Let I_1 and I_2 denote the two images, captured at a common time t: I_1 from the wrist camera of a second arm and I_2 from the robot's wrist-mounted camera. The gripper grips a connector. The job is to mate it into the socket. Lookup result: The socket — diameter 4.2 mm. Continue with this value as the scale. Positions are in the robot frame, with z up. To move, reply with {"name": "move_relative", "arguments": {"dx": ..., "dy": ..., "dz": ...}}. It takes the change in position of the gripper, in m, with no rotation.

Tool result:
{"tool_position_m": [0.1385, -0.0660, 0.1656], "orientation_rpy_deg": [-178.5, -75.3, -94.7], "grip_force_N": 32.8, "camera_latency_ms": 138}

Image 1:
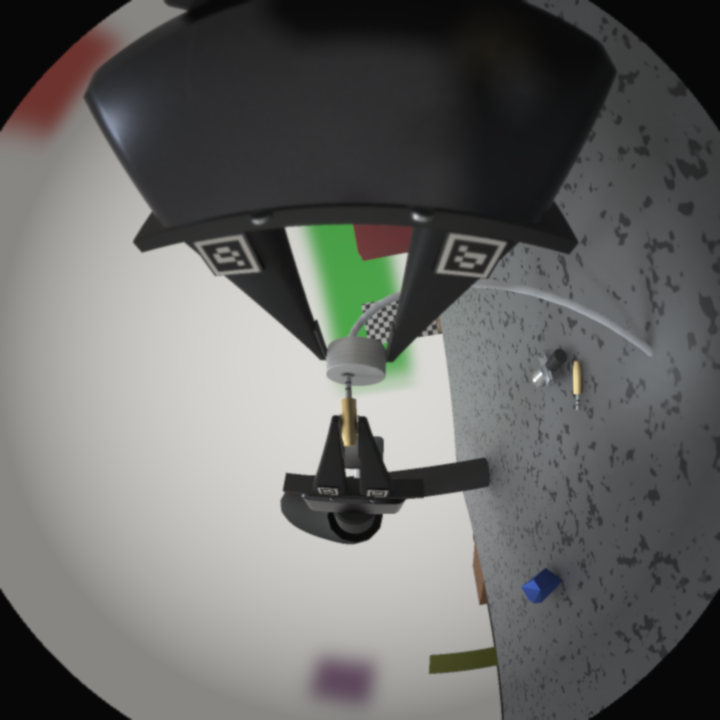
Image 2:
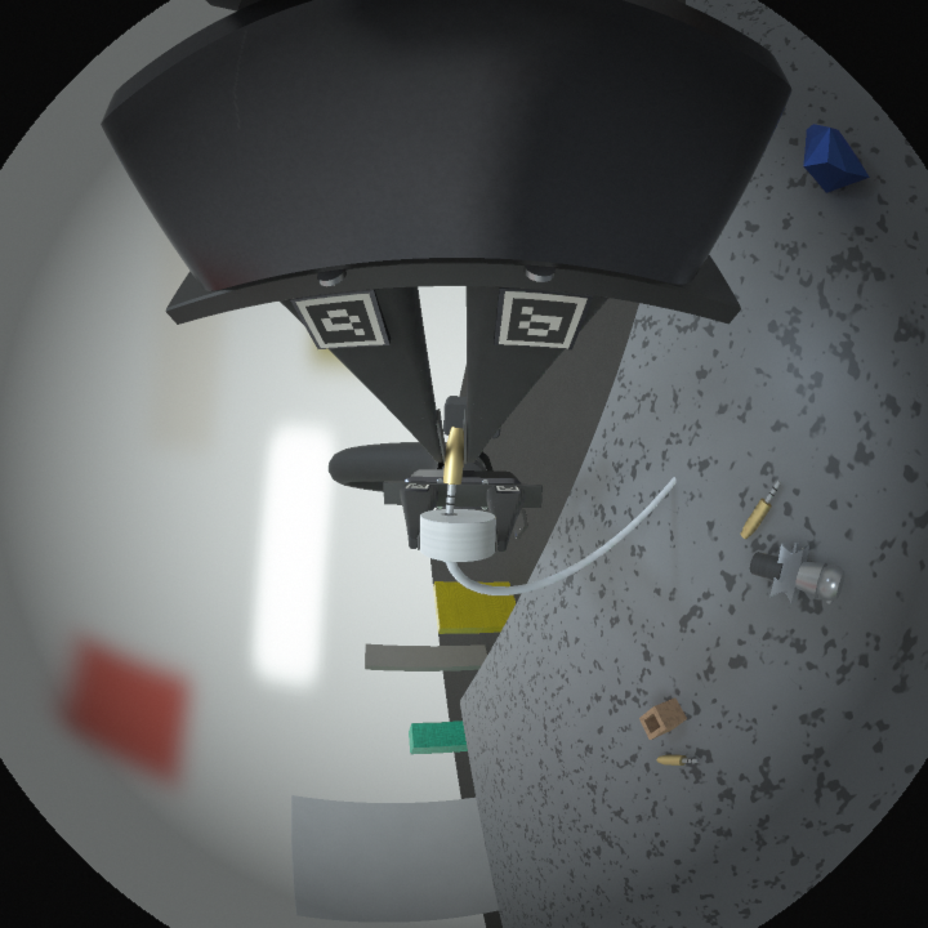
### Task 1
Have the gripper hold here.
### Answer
{"name": "move_relative", "arguments": {"dx": 0.0000, "dy": 0.0000, "dz": 0.0000}}
